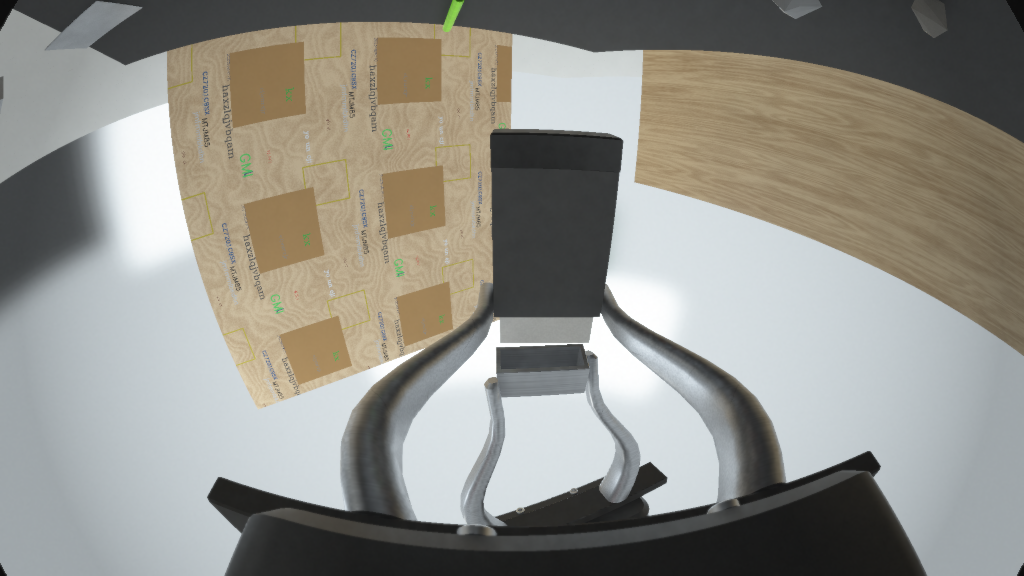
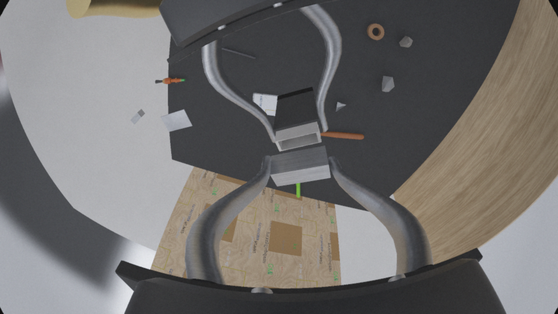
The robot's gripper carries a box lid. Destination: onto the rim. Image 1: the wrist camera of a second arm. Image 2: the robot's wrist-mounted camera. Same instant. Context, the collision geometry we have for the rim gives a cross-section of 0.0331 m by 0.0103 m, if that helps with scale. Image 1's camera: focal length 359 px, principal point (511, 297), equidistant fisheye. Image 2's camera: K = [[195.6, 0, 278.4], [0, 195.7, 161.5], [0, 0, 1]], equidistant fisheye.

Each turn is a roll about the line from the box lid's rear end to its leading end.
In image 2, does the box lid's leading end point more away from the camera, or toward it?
Away
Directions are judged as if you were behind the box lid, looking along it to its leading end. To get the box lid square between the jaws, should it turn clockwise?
Yes
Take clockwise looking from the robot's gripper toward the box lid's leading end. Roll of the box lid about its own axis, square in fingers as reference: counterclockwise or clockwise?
Counterclockwise
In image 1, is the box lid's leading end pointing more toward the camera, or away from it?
Toward
